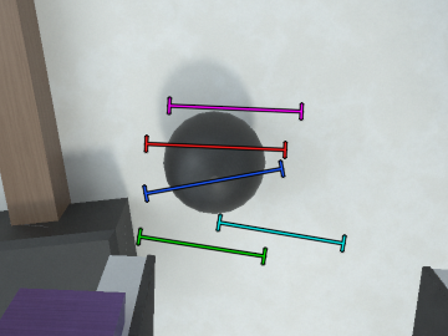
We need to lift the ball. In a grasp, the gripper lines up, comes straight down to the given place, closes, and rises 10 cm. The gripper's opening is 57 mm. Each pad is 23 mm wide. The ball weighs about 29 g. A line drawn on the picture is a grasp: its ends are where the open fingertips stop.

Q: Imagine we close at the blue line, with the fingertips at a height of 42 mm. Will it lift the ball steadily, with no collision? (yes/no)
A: no
